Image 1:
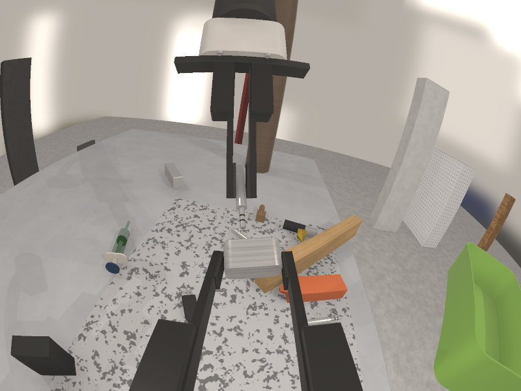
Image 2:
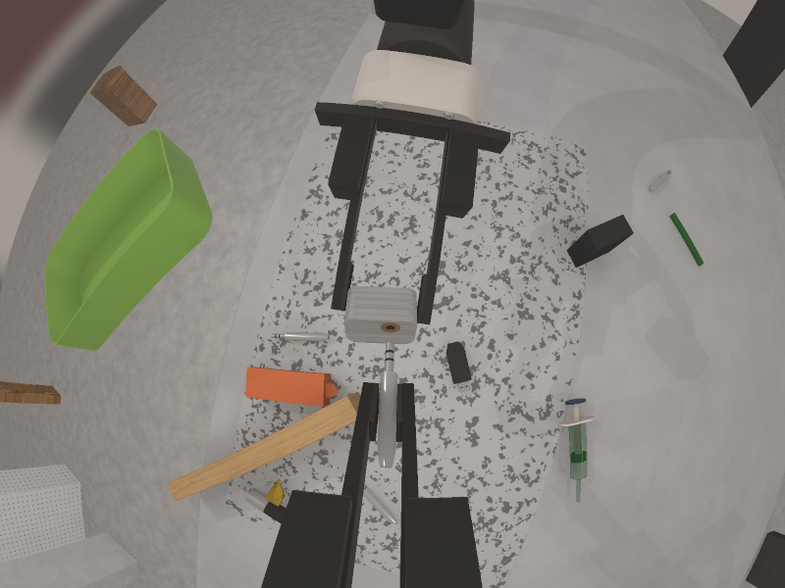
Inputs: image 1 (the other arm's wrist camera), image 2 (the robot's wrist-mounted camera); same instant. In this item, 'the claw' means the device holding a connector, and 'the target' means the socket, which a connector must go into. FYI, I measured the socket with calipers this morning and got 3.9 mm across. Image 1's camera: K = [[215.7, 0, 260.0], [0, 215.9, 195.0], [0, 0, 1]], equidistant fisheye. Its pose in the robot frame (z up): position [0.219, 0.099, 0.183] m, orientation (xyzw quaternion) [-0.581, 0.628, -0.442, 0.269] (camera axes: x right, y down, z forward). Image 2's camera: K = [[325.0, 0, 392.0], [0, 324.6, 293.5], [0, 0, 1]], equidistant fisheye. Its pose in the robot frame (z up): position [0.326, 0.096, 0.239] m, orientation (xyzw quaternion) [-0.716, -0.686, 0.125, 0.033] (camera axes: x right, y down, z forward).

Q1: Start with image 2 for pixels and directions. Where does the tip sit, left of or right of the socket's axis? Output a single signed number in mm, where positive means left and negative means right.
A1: 0
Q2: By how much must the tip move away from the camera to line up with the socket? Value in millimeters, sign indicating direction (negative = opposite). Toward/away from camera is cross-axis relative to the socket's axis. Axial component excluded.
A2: 2
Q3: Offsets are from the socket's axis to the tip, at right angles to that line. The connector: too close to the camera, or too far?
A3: Too close
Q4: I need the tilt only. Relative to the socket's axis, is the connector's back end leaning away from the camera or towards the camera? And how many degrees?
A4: 0°
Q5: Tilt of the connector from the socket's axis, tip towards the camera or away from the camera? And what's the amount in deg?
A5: 0°
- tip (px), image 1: (242, 228)
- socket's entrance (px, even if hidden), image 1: (243, 243)
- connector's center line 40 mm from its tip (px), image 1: (239, 176)
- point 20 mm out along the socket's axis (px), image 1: (241, 213)
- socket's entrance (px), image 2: (390, 327)
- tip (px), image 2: (390, 342)
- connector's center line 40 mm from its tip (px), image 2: (386, 440)
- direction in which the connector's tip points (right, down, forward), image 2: [0.02, -0.81, 0.59]
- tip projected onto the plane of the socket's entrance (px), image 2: (390, 324)
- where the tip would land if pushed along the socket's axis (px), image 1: (243, 241)
